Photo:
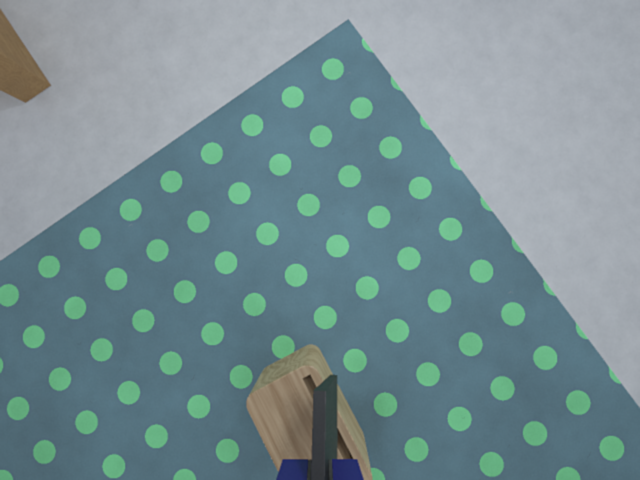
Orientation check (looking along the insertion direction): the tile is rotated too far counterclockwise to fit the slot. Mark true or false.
False

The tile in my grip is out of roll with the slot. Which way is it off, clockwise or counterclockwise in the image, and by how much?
Clockwise, by 28°.

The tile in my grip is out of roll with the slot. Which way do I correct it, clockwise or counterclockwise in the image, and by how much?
Counterclockwise, by 28°.

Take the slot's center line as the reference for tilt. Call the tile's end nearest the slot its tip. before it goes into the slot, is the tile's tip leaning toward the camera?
no

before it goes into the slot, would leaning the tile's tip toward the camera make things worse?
no

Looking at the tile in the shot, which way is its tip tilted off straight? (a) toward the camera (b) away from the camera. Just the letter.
b

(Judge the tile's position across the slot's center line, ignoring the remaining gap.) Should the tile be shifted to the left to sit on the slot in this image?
Yes

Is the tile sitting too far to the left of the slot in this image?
No

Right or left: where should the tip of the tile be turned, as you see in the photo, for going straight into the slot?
left

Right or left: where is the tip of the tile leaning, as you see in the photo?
right

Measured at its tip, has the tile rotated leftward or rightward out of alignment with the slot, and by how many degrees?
Rightward, 4°
